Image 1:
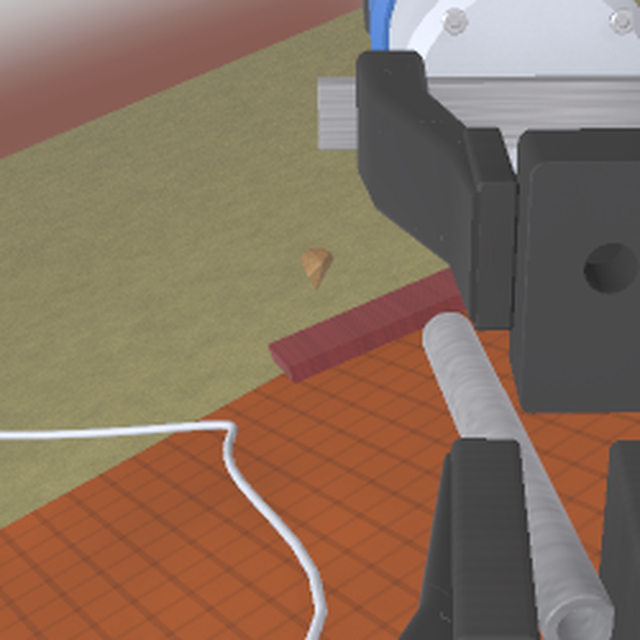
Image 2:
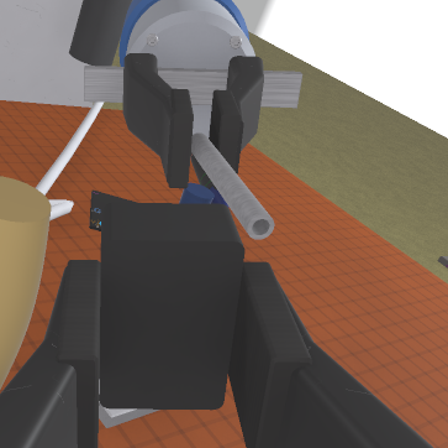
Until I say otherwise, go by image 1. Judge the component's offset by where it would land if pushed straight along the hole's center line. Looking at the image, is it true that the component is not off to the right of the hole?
Yes
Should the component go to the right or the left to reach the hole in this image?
The right
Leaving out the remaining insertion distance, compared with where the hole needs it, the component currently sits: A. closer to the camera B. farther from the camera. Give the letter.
A
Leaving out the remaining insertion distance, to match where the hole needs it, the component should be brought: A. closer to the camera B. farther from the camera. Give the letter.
B
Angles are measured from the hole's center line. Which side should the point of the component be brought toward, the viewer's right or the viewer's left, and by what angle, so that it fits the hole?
The viewer's right, 7°
